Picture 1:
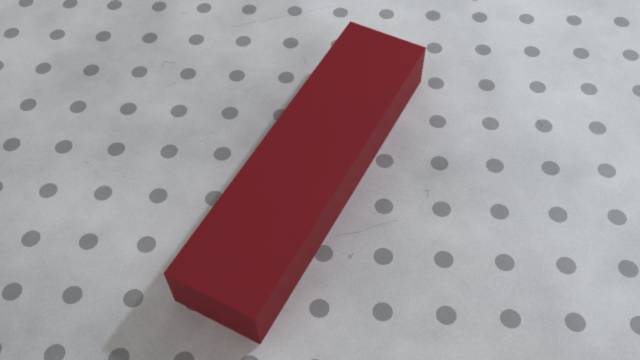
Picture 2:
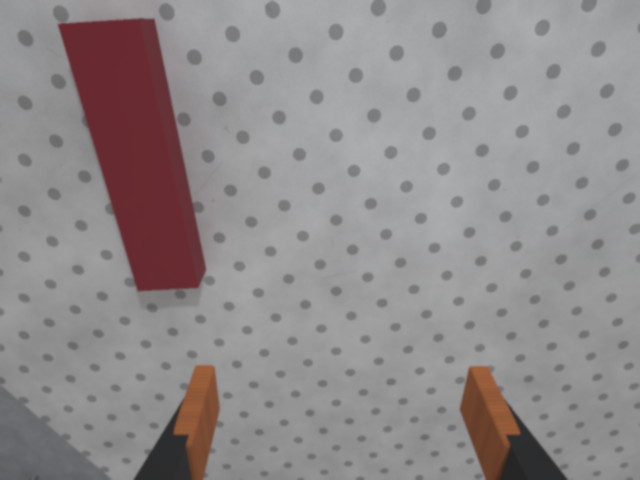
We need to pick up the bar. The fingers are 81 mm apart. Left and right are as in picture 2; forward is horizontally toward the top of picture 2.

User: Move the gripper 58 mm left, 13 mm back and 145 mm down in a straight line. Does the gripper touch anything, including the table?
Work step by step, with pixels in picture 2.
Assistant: Path of the gripper's tip: (341, 387) to (236, 231)
Height above the table: 159 mm to 14 mm
After 146 mm, a finger hits the bar at (170, 222).
Answer: Yes
